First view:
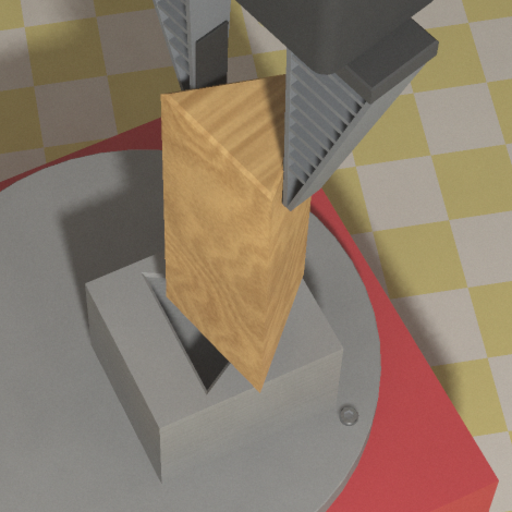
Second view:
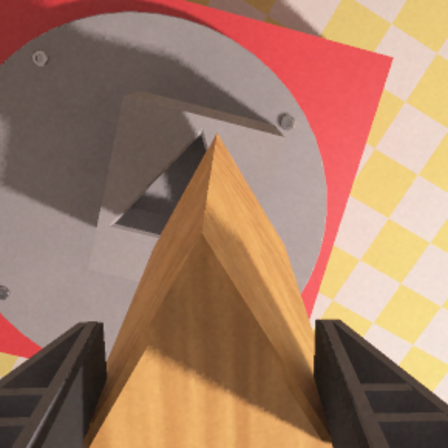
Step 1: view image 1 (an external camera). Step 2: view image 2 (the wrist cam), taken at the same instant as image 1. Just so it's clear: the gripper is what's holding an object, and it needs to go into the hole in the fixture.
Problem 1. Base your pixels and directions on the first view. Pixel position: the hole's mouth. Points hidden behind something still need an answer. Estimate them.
[212, 315]

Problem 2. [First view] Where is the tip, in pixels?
[243, 322]

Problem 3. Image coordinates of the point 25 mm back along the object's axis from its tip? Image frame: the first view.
[244, 283]

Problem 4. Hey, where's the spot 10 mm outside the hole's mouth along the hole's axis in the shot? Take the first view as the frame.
[212, 300]

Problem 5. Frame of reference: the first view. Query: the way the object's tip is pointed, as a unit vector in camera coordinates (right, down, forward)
[0.04, 0.52, 0.85]

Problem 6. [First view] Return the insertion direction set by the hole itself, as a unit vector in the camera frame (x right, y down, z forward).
[0.04, 0.52, 0.85]

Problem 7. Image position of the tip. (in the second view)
[218, 208]

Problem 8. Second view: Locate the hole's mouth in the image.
[183, 205]

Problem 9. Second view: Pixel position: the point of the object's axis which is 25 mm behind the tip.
[217, 230]

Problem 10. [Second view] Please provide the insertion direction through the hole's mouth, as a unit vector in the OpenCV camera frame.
[0.00, -0.26, 0.97]

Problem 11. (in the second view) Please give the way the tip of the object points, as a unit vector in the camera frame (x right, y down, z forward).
[0.00, -0.26, 0.97]

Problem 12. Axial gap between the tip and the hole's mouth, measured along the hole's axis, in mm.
12 mm

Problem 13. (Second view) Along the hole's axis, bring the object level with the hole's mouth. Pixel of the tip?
[219, 200]

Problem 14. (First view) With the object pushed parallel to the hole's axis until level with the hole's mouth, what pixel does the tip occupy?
[242, 339]

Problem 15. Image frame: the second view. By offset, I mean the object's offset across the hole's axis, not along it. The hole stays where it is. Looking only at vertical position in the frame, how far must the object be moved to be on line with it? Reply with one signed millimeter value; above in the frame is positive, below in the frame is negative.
-2 mm

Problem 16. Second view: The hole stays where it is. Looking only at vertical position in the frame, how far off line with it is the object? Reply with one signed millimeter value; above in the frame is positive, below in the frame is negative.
+2 mm

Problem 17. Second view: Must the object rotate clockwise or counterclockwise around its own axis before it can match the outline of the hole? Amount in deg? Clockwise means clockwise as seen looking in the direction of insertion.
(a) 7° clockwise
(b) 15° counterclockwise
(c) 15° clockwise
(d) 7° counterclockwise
c

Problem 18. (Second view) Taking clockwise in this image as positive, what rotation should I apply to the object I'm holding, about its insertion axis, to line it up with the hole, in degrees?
+15°
